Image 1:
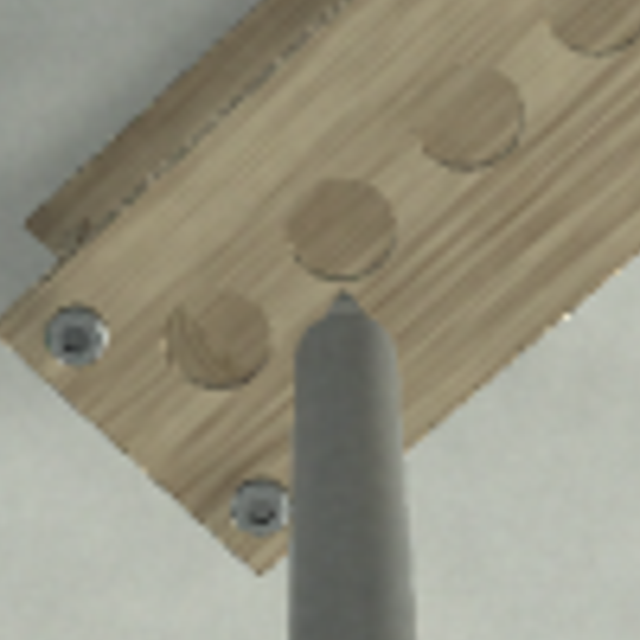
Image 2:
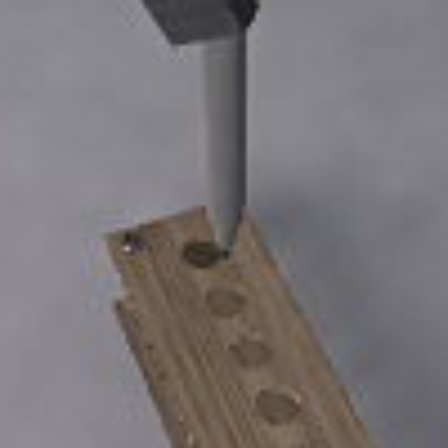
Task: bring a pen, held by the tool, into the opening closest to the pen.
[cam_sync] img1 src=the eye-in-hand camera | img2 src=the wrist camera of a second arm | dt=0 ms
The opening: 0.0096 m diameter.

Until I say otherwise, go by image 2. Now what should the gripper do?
It's lined up and straight, so push it straight in.
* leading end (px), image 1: [344, 294]
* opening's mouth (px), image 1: [340, 230]
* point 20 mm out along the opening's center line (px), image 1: [343, 321]
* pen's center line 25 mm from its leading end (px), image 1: [347, 430]
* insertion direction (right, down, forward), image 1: [-0.01, -0.34, 0.94]
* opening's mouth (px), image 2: [225, 300]
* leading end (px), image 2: [226, 257]
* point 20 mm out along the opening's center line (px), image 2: [224, 241]
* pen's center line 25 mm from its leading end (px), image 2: [225, 173]
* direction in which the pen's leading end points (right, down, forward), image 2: [0.01, 0.60, 0.80]
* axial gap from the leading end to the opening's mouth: 15.3 mm
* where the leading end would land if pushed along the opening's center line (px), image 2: [226, 301]
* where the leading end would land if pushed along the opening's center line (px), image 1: [342, 226]

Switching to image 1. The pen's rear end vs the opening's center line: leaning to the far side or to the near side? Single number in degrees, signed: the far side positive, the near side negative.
0
